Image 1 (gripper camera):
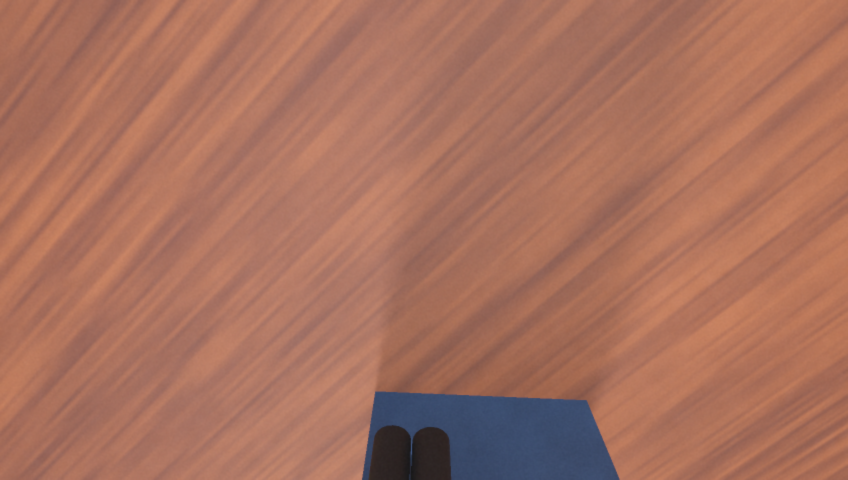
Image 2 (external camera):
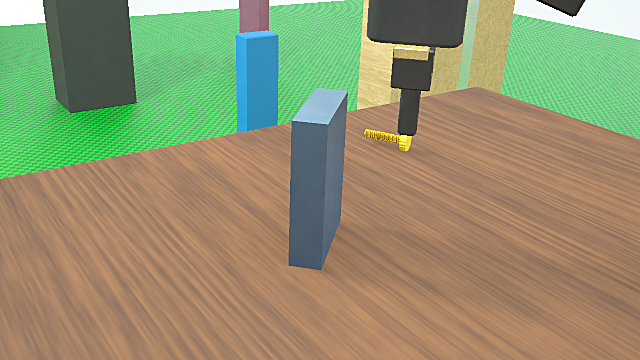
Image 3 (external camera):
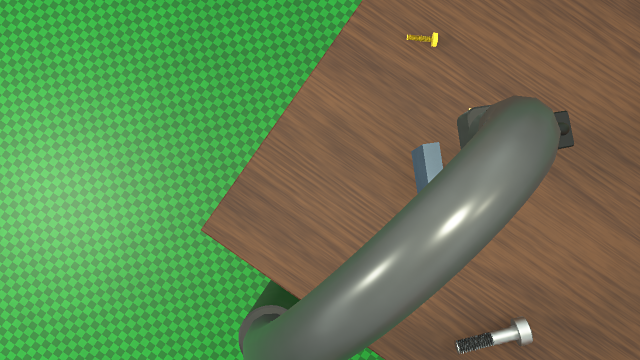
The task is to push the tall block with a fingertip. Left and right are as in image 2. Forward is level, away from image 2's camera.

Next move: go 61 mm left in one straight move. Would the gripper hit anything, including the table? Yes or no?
Yes
